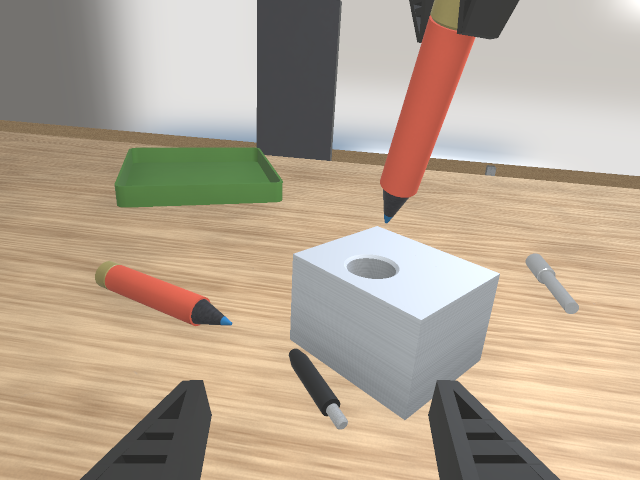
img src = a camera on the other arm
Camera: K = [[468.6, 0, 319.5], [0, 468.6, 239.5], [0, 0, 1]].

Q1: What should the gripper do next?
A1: Tilt the held piece's tail end 9° to the left and 20° further from the camera, pivoting on its leading end. Shift the held piece 4.5 mm to the left. Then guide it straight in.
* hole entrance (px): (371, 265)
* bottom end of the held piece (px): (386, 222)
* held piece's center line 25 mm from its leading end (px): (400, 178)
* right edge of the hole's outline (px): (396, 268)
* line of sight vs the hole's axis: 64°
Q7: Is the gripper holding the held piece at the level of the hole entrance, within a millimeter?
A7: no
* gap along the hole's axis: 22.4 mm
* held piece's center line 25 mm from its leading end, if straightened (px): (392, 169)
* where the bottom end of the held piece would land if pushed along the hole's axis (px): (381, 266)
